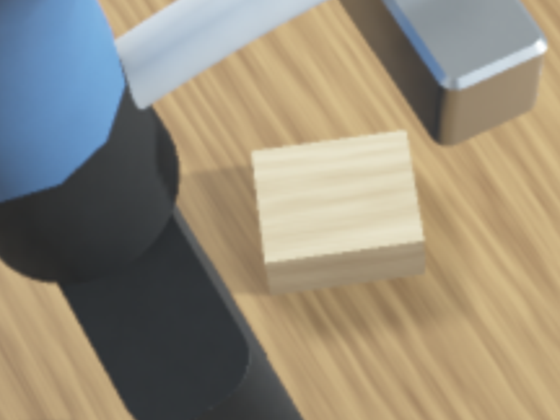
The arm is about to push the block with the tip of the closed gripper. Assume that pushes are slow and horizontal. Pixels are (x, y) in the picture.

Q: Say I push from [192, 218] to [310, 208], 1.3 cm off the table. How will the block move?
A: It slides along with almost no turn.
